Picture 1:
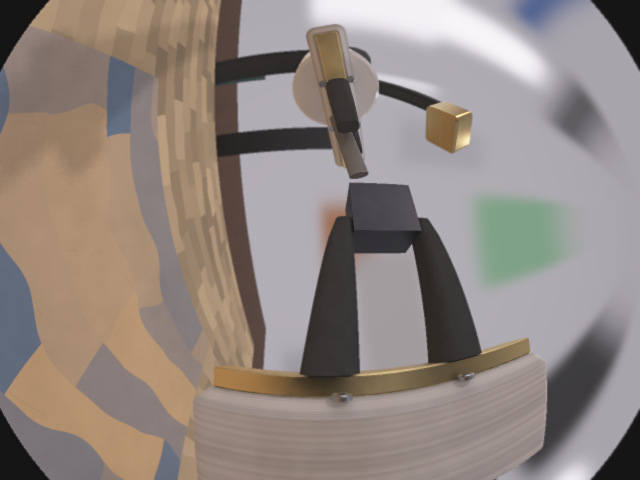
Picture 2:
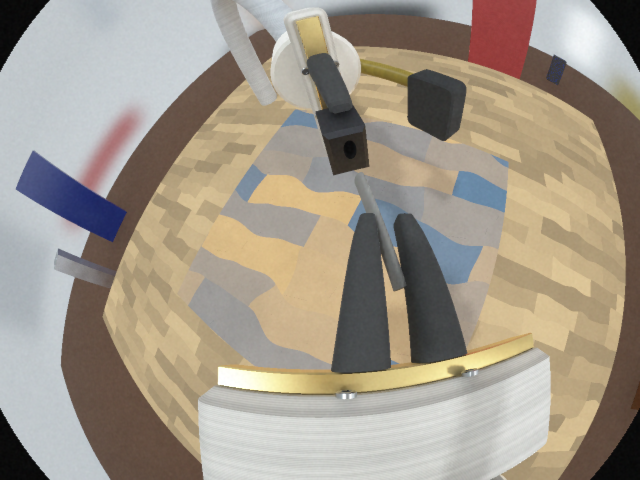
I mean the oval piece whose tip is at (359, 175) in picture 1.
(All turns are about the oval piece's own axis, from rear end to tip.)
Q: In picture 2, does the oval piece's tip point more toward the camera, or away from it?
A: away
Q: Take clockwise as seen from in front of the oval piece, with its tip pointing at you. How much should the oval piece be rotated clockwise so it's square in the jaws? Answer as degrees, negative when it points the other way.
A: +1
